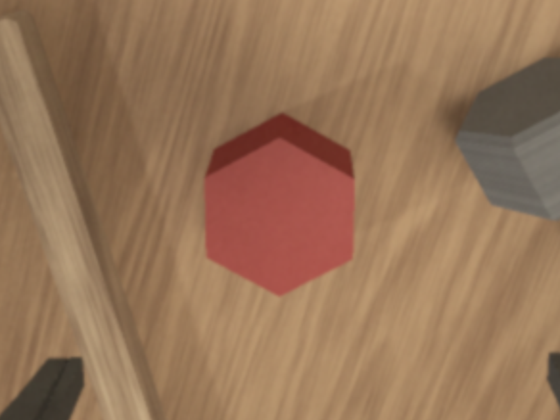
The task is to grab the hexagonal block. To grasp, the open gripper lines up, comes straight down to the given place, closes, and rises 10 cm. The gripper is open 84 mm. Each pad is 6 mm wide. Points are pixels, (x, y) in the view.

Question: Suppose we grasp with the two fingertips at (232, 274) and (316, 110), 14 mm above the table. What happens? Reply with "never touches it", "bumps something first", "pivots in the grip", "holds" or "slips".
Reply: holds
